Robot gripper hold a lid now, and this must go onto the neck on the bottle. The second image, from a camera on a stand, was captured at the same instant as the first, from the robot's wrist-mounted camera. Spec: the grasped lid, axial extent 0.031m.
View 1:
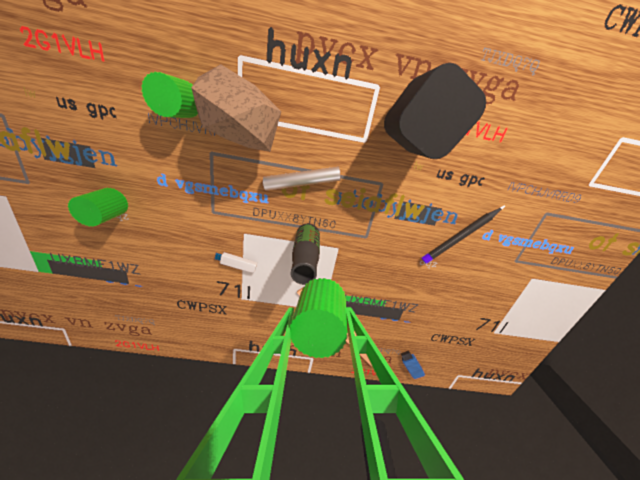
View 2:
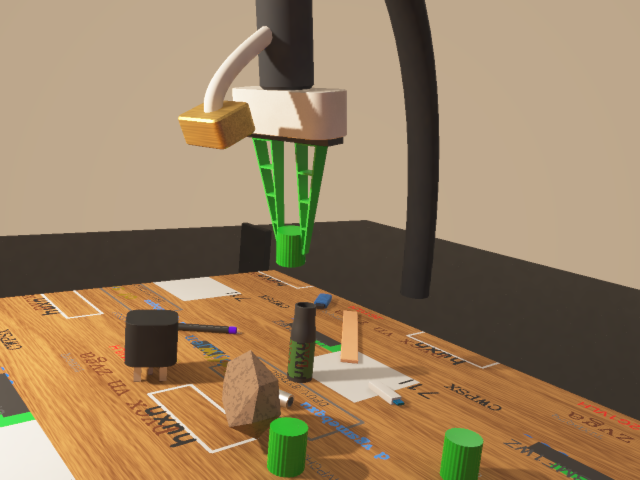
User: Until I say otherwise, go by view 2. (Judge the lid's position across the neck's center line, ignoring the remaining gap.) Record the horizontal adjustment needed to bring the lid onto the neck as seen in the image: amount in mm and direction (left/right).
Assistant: 17 mm right
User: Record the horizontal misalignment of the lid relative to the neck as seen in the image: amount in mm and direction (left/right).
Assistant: 17 mm left
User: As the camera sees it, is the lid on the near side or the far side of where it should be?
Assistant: the far side
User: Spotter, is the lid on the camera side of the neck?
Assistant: No
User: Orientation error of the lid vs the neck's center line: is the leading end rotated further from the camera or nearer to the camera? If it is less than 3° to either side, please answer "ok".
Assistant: Further
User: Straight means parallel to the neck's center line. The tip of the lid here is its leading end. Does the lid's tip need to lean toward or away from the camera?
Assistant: It needs to lean toward the camera.
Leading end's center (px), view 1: (322, 298)
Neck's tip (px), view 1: (303, 274)
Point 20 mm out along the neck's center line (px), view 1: (301, 291)
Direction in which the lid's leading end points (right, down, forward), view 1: [0.08, -0.29, 0.95]
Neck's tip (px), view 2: (305, 304)
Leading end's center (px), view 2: (290, 261)
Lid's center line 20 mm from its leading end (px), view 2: (291, 241)
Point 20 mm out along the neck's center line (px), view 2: (307, 284)
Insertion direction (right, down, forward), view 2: [-0.09, 0.98, 0.19]
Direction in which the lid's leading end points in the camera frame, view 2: [-0.04, 0.93, 0.36]
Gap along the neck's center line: 39 mm
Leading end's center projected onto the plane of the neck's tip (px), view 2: (287, 303)
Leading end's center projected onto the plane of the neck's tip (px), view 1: (322, 262)
